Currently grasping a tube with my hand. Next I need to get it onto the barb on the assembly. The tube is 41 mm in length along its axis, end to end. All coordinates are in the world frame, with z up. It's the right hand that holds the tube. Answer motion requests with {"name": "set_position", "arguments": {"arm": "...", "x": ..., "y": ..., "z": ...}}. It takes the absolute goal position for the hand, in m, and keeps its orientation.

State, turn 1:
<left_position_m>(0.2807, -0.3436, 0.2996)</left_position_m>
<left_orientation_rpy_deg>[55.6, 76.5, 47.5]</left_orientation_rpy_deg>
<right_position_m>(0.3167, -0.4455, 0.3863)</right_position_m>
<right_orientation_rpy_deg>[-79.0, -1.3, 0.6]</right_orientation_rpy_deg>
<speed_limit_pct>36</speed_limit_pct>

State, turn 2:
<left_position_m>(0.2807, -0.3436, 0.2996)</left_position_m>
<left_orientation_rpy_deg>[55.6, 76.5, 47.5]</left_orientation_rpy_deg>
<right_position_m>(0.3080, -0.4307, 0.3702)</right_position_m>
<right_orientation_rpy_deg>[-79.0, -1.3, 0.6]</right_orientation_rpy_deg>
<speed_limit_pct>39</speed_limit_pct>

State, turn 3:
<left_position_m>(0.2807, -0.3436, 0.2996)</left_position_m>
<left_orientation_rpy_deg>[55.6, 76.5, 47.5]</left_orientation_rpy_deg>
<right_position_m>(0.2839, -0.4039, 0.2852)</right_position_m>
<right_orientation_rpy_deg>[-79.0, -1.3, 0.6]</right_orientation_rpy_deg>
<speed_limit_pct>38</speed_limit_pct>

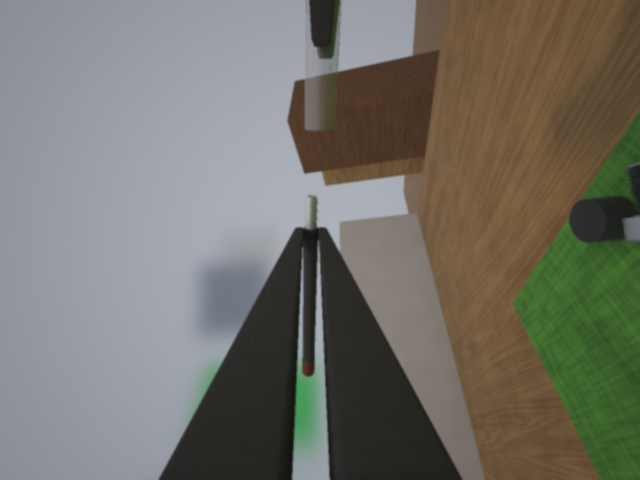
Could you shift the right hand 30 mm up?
{"name": "set_position", "arguments": {"arm": "right", "x": 0.2839, "y": -0.4039, "z": 0.3152}}
